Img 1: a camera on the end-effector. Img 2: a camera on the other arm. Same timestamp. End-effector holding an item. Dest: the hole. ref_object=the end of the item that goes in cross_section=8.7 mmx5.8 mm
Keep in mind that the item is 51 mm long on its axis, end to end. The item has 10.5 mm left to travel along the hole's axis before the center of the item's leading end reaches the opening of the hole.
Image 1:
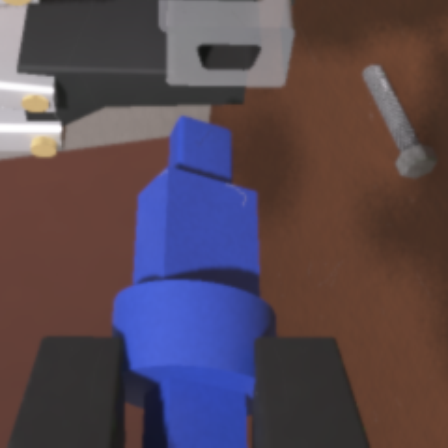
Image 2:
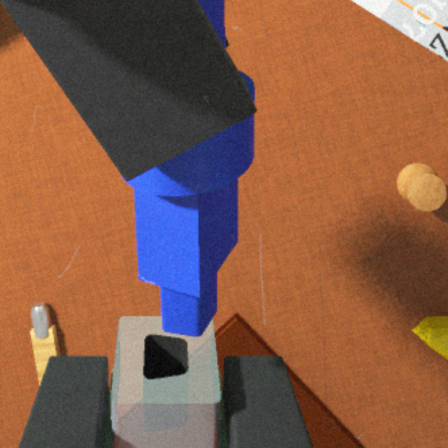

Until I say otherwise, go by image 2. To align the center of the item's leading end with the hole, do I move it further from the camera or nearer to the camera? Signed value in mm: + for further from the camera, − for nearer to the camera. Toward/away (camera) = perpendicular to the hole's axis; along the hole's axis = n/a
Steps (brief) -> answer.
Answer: Image 2: tip at (191, 318), hole at (165, 355)
Image 1: tip at (197, 131), hole at (228, 57)
Let g be the gap along the axis, d the offset away from image 2's camera, and s the offset to the right in image 2
s ≈ 3.9 mm
In image 2 it looks 4.9 mm out along the axis: 0.75 g + 0.66 d - 0.01 s = 4.9
In image 1 it looks -4.8 mm across the axis (right is positive): 1.0 d - 0.09 s = -4.8
Solving: g = 10.5 mm, d = -4.4 mm
Answer: +4.4

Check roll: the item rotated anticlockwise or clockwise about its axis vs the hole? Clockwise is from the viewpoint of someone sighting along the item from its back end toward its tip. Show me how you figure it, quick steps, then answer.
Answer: Across its tip, its midline runs from (173, 312) to (210, 324)
Matched to the hole, that would run from (171, 318) to (211, 317)
So it's rolled about 27° clockwise
Answer: Clockwise

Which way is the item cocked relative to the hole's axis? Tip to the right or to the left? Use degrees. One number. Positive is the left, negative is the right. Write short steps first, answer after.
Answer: Tip at (191, 318)
20 mm back along its center line: (188, 195)
If it were straight, that would be at (193, 194)
The difference has a component of 4.5 px to the left
At about 7.32 px/mm, that's 4.5 / 7.32 = 0.6 mm
Its back end leans asin(0.6 / 20) = 2° that way, so its tip points to the right
Answer: -2
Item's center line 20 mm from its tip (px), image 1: (196, 265)
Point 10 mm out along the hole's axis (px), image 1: (230, 115)
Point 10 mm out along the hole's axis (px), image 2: (165, 301)
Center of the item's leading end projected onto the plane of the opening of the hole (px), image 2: (191, 377)
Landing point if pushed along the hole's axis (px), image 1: (197, 70)
